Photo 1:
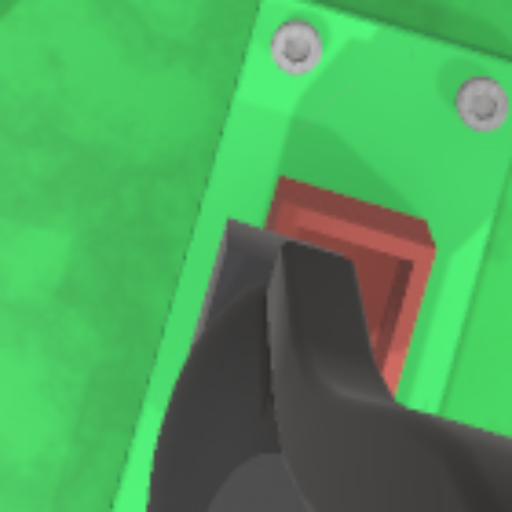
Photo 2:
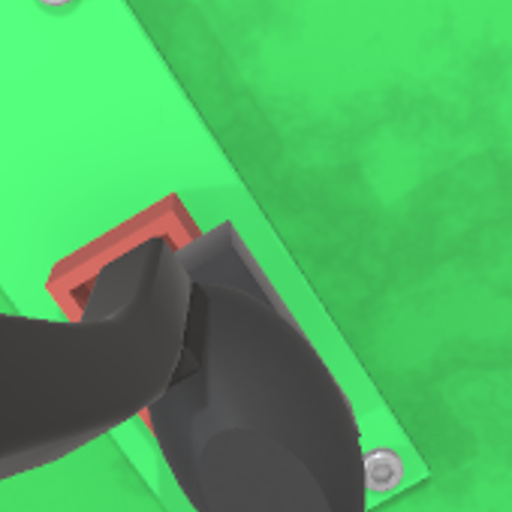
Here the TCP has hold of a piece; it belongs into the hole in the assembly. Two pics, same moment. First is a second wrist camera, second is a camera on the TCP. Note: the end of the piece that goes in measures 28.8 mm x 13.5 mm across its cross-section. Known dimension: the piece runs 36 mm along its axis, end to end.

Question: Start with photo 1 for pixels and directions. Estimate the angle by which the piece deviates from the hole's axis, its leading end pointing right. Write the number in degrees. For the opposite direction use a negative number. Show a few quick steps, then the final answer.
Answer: Leading end at (248, 357)
20 mm back along its center line: (250, 456)
If it were straight, that would be at (252, 465)
The difference has a component of 1.1 px left
At about 10.24 px/mm, that's 1.1 / 10.24 = 0.1 mm
Its tail end leans asin(0.1 / 20) = 0° that way
Answer: 0

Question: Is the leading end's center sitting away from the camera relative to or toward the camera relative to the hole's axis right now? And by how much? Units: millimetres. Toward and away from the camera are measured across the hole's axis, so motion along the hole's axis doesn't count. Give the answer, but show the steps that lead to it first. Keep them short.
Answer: Photo 1: leading end at (248, 357), hole at (317, 369)
Photo 2: leading end at (243, 336), hole at (183, 355)
Let g be the gap along the axis, d the offset away from photo 1's camera, and s the offset to the right in photo 1
s ≈ -7.7 mm
In photo 1 it looks -2.0 mm out along the axis: 0.47 g + 0.88 d + 0.04 s = -2.0
In photo 2 it looks -2.7 mm out along the axis: 0.43 g - 0.49 d + 0.76 s = -2.7
Solving: g = 3.2 mm, d = -3.6 mm
Answer: 3.6 mm toward

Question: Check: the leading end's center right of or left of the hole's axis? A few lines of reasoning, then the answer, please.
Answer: Leading end at (248, 357), hole at (317, 369)
Gap along the axis ≈ 3.2 mm
Pushed straight in, it lands at (247, 343)
Its miss has a component of 67.4 px left
Scale that way ≈ 8.72 px/mm
Offset = 67.4 / 8.72 = 7.7 mm
Answer: left
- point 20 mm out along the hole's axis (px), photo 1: (331, 477)
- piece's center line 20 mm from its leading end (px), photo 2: (255, 417)
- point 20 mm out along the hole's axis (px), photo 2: (178, 434)
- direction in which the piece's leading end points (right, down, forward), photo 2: [-0.11, -0.31, 0.95]
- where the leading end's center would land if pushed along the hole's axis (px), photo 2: (242, 325)

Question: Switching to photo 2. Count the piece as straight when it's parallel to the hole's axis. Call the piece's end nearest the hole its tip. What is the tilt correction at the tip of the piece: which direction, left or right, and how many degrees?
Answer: Right, 2°

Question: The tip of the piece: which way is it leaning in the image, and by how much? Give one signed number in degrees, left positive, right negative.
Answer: 2°
